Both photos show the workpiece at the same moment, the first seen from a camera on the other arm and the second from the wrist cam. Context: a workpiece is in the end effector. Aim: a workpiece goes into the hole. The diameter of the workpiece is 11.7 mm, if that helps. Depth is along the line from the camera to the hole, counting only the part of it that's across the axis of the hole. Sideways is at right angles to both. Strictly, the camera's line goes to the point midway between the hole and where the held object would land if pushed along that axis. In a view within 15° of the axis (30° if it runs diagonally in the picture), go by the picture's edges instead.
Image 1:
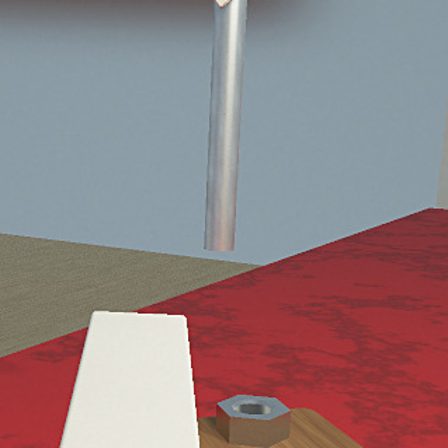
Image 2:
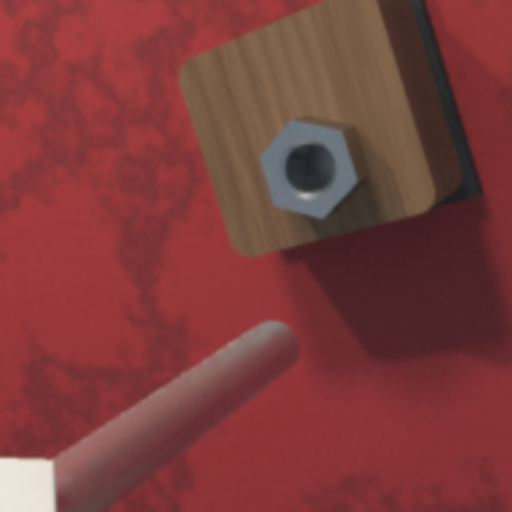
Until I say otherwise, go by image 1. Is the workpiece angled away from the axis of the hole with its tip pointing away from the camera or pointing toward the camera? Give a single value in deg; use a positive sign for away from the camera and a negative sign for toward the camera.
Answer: 0
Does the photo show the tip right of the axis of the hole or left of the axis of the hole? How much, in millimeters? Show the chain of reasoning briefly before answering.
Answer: Tip at (218, 248), hole at (253, 406)
Gap along the axis ≈ 54.0 mm
Pushed straight in, it lands at (214, 379)
Its miss has a component of 40.2 px left
Scale that way ≈ 2.57 px/mm
Offset = 40.2 / 2.57 = 15.6 mm
Final answer: 15.6 mm left
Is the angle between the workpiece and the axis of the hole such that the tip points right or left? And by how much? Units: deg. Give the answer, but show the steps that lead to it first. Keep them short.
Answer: Tip at (218, 248)
50 mm back along its center line: (225, 116)
If it were straight, that would be at (223, 116)
The difference has a component of 1.7 px right
At about 2.68 px/mm, that's 1.7 / 2.68 = 0.6 mm
Its tail end leans asin(0.6 / 50) = 1° that way, so its tip points left
Final answer: 1° left
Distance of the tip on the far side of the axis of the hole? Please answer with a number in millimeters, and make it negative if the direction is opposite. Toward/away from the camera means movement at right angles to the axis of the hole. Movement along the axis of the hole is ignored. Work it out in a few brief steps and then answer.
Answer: Image 1: tip at (218, 248), hole at (253, 406)
Image 2: tip at (274, 346), hole at (307, 169)
Let g be the gap along the axis, d the offset away from image 1's camera, and s the offset to the right in image 1
s ≈ -15.6 mm
In image 1 it looks 60.9 mm out along the axis: 0.94 g + 0.35 d + 0.01 s = 60.9
In image 2 it looks 33.7 mm across the axis (down is positive): 0.89 d - 0.45 s = 33.7
Solving: g = 53.8 mm, d = 30.0 mm
Final answer: 30.0
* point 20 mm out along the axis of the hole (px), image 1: (256, 355)
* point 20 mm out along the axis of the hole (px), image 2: (277, 181)
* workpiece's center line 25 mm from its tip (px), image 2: (223, 382)
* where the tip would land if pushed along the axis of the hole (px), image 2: (355, 285)
